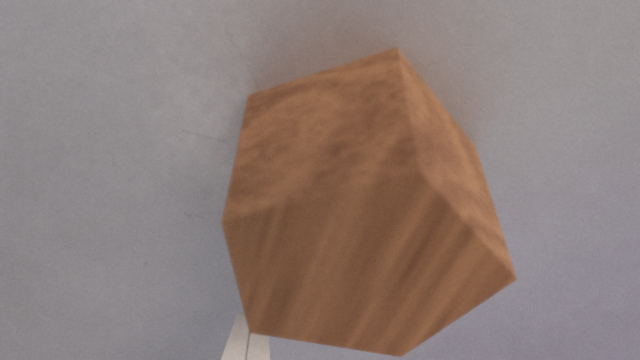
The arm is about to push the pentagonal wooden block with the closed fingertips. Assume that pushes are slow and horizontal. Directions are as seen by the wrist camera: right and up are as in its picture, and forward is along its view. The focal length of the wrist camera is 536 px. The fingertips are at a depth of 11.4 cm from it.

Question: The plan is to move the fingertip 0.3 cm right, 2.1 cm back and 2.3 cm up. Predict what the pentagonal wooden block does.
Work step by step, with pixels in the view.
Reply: The push goes from [253, 318] to [258, 216].
In the view, it goes mostly up.
The center of mass is at [357, 208]. Projected to the push's height, it's at [356, 203].
The push's line passes left of the center of mass.
Pushing up, left of the center of mass, turns it clockwise.
Answer: It slides, and turns clockwise by about 25° (seen from above).
